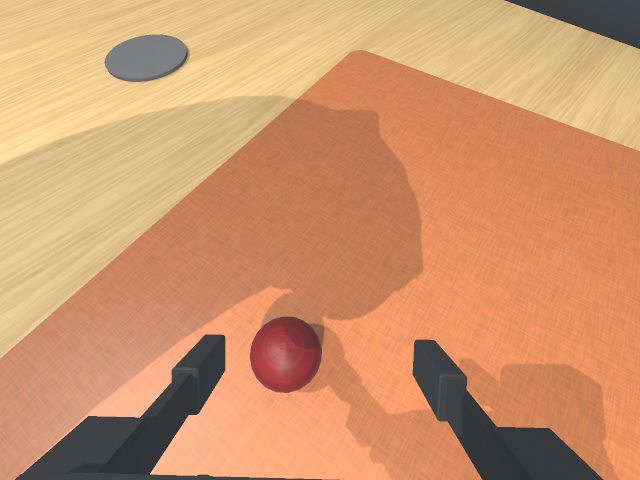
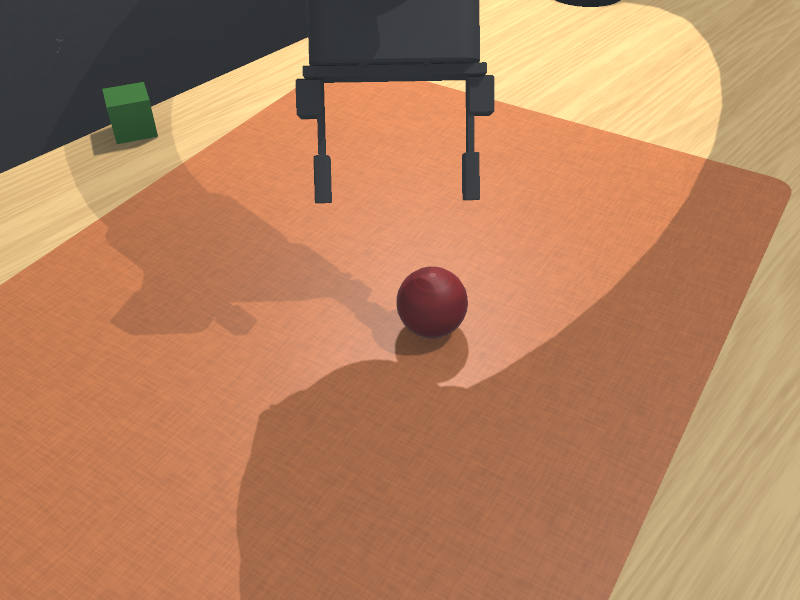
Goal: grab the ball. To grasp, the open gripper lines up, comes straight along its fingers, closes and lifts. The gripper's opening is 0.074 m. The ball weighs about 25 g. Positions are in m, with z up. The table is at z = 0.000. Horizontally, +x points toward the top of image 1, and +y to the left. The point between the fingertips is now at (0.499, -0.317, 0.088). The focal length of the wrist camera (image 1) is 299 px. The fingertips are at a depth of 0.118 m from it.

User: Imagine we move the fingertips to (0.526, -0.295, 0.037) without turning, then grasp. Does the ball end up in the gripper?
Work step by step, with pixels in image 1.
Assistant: Open fingertips: (219, 318) and (344, 321)
Their height above the table: 0.037 m
Way in: clear.
The fingers overlap it by 0.011 m from their tips.
They meet a corner or a slope.
That's too steep for friction to hold.
Answer: No
